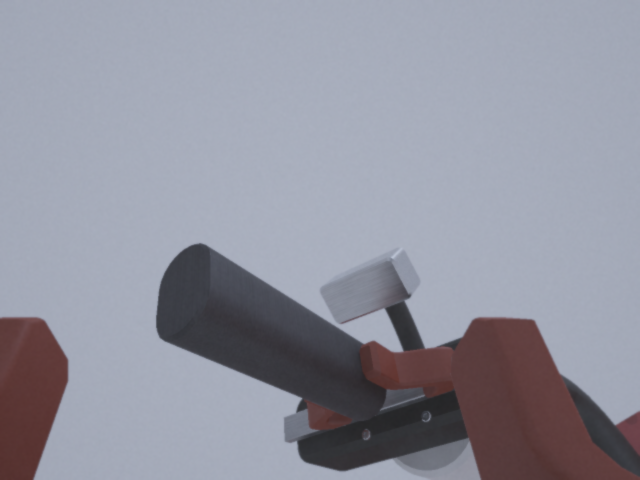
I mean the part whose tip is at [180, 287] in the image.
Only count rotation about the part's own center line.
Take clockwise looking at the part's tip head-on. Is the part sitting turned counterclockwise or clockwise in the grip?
Counterclockwise
